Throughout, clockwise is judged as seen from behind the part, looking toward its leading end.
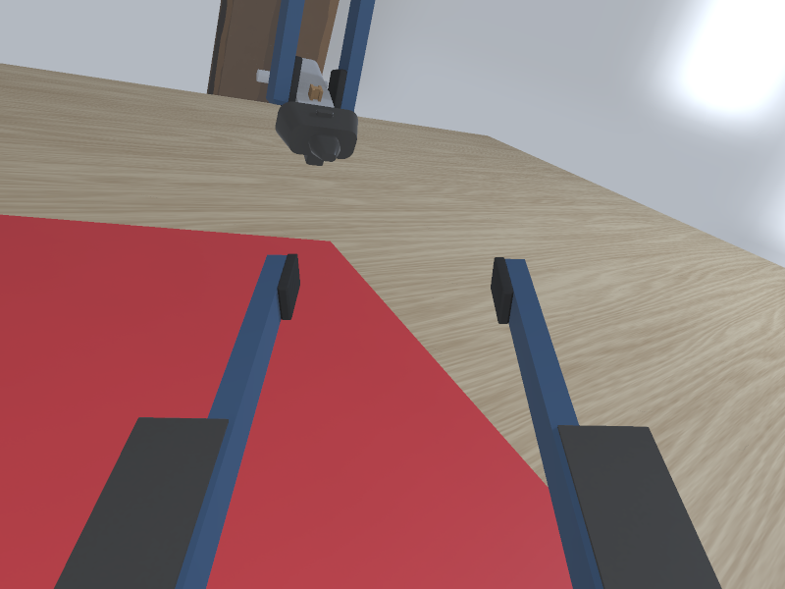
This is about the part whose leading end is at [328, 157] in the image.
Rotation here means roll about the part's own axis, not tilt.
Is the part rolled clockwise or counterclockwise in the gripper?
Clockwise
